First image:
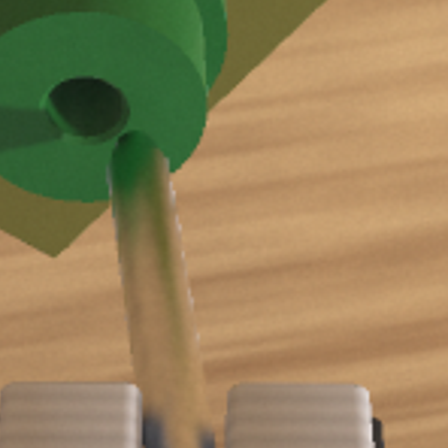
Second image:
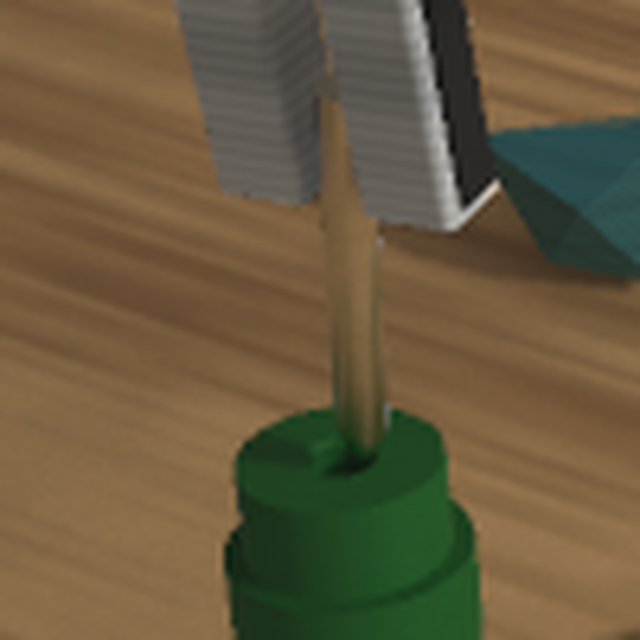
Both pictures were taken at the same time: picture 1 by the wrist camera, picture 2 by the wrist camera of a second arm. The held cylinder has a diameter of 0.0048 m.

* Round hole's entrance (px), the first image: (84, 111)
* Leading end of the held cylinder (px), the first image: (134, 143)
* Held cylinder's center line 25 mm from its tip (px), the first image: (172, 401)
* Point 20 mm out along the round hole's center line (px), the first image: (80, 294)
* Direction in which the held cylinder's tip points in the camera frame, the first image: [-0.11, -0.69, 0.71]
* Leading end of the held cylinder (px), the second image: (364, 448)
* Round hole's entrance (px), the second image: (339, 457)
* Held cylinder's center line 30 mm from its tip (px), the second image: (345, 156)
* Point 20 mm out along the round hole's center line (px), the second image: (317, 258)
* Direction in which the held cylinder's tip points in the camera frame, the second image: [0.04, 0.81, 0.59]
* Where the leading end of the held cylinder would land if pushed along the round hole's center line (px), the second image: (367, 472)
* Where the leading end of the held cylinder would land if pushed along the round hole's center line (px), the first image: (133, 122)

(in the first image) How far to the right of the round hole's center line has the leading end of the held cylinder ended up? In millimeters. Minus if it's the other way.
3.9

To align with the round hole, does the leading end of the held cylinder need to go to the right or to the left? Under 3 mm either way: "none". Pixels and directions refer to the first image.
Left

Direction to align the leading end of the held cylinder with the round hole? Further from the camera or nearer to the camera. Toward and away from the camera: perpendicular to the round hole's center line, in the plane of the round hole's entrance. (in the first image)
Nearer

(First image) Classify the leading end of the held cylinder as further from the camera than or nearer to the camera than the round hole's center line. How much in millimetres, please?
Further, 1.1 mm

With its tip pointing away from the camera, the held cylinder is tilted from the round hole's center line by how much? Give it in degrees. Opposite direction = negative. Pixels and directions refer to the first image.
-4

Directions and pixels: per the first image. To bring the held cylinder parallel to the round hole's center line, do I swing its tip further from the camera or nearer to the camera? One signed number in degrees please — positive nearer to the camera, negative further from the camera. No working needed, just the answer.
-4

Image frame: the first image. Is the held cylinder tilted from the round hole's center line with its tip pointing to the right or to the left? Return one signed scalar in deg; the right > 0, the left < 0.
-6

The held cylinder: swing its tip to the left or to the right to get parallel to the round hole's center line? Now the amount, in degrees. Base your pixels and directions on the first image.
Right, 6°

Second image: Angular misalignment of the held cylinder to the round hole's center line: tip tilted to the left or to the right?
Left

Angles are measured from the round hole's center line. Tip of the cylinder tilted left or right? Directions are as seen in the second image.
Left
